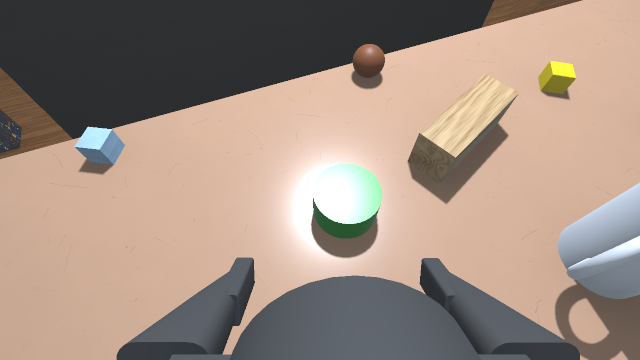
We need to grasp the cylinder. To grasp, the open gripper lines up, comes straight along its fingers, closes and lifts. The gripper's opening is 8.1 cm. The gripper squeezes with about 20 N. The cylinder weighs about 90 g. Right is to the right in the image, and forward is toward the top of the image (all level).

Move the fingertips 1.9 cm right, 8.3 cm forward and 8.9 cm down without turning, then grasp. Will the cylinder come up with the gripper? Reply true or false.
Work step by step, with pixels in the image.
Open fingertips: (304, 204) and (398, 204)
Their height above the table: 3.5 cm
Way in: clear.
The fingers overlap it by 0.3 cm from their tips.
They meet a corner or a slope.
That's too steep for friction to hold.
Answer: false

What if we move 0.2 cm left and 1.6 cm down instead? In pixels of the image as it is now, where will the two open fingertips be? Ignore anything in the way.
(256, 279) and (408, 280)

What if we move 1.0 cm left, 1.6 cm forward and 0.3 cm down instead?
(240, 243) and (395, 243)
